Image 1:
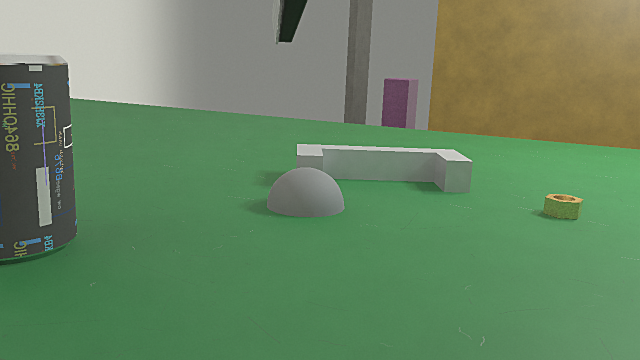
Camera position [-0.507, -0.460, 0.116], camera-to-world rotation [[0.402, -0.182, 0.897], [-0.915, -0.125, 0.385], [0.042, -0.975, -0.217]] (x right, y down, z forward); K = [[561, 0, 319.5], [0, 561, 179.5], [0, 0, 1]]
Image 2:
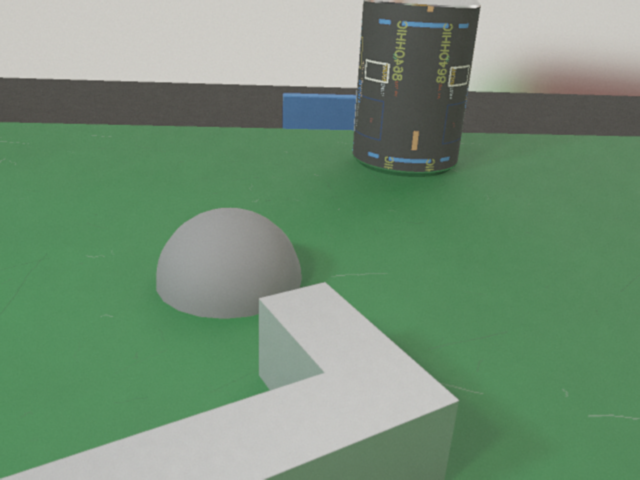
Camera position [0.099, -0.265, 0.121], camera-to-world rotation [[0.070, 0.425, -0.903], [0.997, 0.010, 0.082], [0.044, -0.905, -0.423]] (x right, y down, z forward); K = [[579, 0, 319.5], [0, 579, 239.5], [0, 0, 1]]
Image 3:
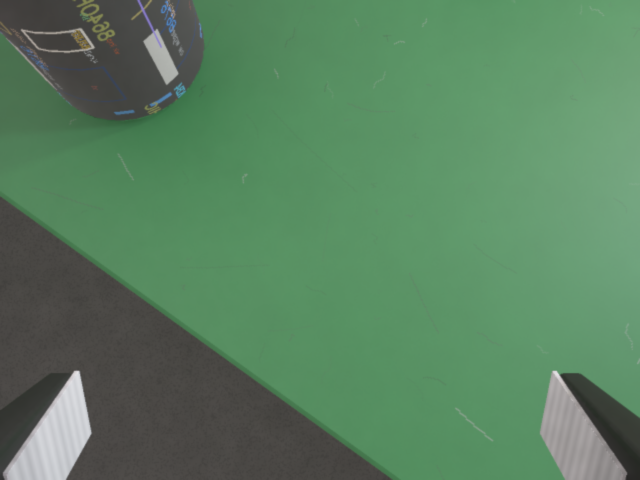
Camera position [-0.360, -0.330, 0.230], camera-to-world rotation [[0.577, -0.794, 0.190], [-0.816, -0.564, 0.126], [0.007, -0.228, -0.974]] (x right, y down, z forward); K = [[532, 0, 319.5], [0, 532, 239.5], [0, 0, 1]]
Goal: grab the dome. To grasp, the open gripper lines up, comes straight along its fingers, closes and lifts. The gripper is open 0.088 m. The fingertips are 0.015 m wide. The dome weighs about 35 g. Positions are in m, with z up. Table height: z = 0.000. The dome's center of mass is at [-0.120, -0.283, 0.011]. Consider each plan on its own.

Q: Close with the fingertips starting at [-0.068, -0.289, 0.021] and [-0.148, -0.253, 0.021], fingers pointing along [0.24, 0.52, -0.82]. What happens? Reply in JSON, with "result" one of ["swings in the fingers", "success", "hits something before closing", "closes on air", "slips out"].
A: {"result": "slips out"}

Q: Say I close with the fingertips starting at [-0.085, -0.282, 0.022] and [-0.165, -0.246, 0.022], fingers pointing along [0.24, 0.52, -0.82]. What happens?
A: It slips out of the fingers as they lift.
